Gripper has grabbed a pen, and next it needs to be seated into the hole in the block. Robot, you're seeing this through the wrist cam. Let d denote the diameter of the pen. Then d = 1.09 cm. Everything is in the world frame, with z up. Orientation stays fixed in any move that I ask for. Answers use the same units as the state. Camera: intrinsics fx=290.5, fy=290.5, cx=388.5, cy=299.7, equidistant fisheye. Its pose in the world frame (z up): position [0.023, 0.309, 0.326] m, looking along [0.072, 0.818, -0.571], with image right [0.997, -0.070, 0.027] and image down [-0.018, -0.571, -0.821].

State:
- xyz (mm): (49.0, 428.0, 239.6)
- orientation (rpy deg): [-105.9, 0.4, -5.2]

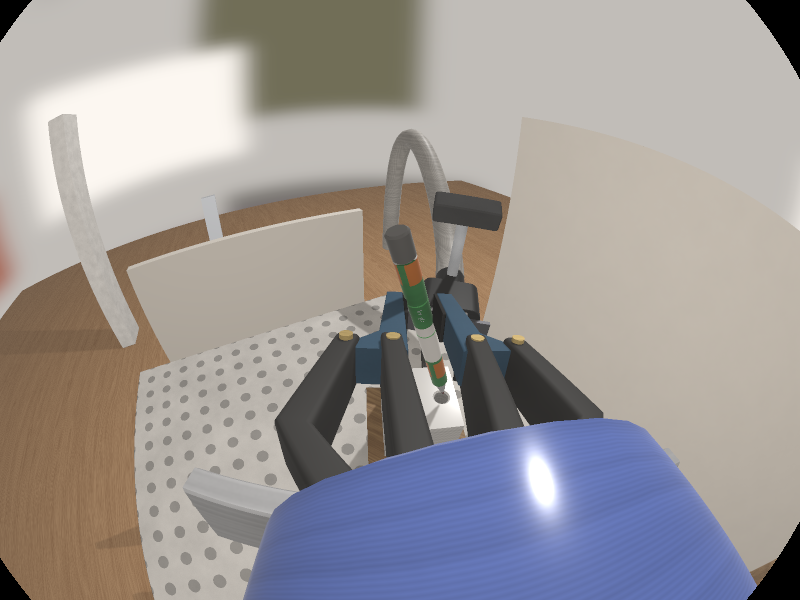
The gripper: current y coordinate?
428.0
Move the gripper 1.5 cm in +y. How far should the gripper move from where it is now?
(0.0, 15.0, 0.0)
